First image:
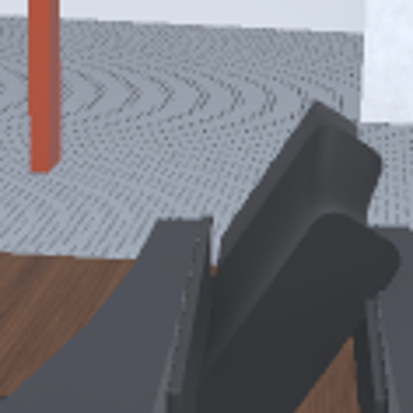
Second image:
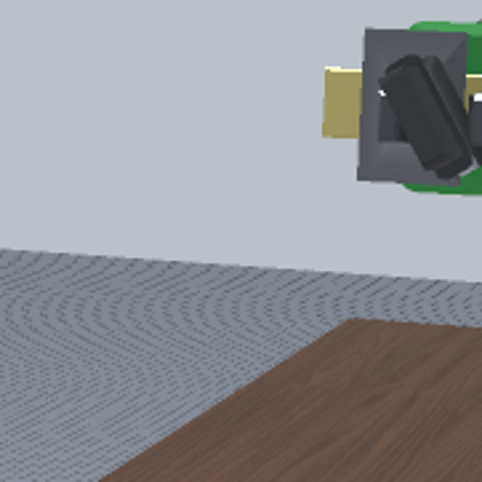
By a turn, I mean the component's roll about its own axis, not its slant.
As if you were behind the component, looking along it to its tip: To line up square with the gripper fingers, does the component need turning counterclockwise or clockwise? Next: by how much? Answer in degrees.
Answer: 31° counterclockwise
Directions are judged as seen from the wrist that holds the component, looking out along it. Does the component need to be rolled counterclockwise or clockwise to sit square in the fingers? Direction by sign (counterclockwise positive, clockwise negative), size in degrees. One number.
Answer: 31
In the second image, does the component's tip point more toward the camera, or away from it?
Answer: Toward
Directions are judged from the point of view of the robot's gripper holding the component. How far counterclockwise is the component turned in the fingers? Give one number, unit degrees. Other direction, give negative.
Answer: -31
